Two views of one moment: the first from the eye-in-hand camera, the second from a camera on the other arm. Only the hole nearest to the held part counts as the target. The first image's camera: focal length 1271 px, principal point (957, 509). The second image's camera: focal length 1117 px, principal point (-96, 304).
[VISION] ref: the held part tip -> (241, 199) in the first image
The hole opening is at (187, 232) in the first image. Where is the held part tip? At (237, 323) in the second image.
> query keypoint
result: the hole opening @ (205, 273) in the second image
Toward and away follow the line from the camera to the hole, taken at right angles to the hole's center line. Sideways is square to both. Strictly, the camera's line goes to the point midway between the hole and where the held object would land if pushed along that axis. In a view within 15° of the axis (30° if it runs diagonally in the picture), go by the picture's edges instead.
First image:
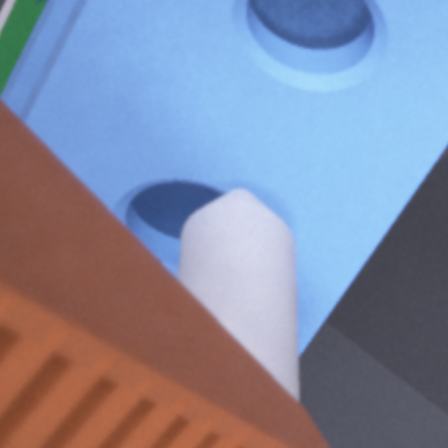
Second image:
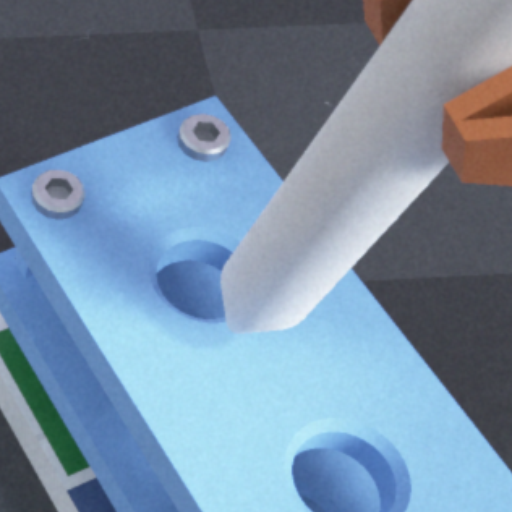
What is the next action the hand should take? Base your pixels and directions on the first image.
Tilt the held part's rear end 6° further from the camera, pivoting on its leading end. Move the held part 4.5 mm to the left and 6.9 mm further from the camera. Then slide it straight in.
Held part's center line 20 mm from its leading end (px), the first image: (237, 316)
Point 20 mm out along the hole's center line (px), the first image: (178, 366)
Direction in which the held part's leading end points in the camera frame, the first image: [-0.35, -0.67, 0.65]
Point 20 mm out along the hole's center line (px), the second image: (254, 166)
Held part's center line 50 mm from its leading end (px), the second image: (491, 11)
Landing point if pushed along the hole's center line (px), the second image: (230, 335)
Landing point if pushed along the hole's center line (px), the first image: (241, 184)
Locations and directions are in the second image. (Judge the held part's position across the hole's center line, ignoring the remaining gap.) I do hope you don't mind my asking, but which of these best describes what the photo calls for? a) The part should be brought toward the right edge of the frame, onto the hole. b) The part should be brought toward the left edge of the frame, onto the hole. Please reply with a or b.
b
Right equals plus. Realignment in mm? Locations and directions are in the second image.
-5.5 mm
